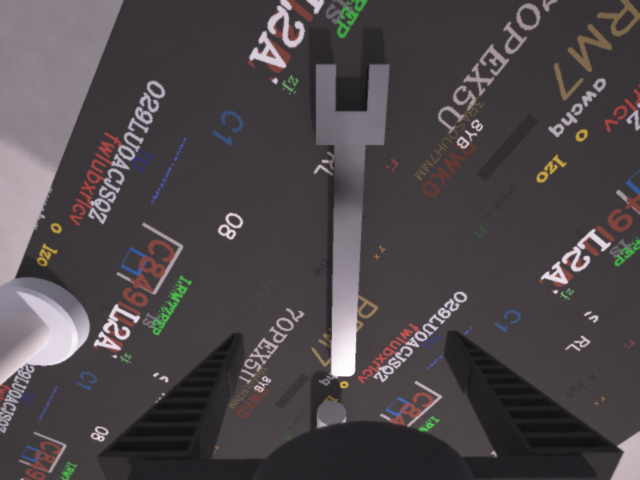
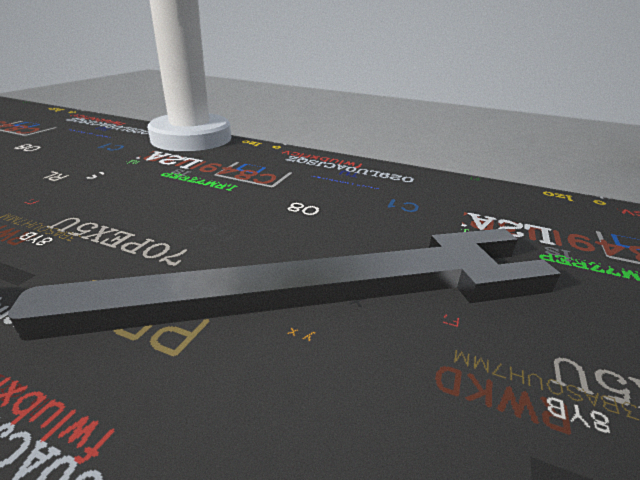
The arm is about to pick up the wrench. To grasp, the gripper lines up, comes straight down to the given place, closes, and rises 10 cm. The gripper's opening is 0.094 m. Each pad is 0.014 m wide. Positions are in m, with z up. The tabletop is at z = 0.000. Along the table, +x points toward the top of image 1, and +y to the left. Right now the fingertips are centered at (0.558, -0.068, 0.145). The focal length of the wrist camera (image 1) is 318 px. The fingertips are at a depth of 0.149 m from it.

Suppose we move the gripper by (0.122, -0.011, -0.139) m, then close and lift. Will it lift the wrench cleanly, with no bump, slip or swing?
No
